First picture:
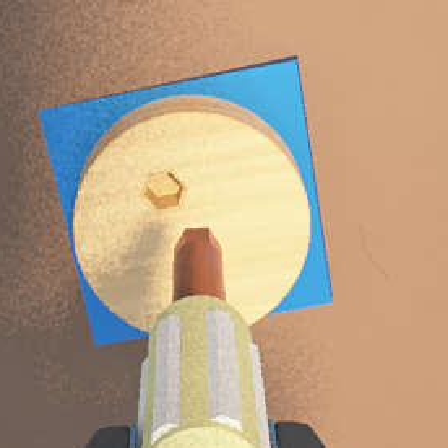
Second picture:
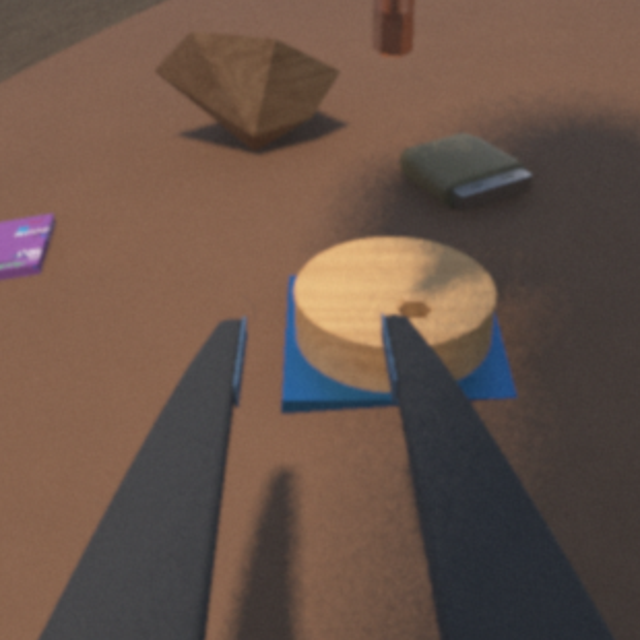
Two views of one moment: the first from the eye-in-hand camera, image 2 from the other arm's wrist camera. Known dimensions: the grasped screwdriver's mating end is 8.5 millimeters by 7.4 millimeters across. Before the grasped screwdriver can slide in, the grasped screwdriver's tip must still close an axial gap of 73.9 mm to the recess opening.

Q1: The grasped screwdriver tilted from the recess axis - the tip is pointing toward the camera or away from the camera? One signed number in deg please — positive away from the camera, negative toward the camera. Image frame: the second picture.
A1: +3
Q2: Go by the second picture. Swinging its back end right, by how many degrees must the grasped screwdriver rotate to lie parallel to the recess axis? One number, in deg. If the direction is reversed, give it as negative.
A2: -1
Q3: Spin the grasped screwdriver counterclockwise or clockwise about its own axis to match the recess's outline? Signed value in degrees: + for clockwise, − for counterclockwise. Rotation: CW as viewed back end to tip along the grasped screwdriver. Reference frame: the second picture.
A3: -9
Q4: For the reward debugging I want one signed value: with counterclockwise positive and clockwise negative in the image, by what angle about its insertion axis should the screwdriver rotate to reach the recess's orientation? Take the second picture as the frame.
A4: 9°
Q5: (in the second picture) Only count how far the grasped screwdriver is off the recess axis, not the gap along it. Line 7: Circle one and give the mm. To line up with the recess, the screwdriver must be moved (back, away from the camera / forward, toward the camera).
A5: Back, away from the camera, 13.6 mm
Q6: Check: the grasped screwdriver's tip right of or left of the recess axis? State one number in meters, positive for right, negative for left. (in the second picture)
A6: -0.0071
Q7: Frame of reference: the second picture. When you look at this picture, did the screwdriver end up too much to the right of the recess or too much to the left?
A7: left
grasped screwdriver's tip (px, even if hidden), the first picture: (197, 247)
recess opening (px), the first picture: (164, 192)
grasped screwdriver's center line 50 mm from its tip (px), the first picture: (200, 349)
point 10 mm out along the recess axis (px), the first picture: (164, 207)
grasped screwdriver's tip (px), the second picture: (392, 51)
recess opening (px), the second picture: (415, 306)
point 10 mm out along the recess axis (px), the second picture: (416, 274)
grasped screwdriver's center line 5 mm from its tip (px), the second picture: (393, 29)
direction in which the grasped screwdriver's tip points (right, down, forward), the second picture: [0.02, 0.76, 0.65]
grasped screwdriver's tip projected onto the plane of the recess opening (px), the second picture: (386, 335)
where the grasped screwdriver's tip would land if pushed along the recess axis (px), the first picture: (189, 130)
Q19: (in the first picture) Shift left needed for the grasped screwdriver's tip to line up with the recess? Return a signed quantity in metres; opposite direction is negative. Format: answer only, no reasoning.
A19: +0.0063
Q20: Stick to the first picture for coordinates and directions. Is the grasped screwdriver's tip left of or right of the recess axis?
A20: right
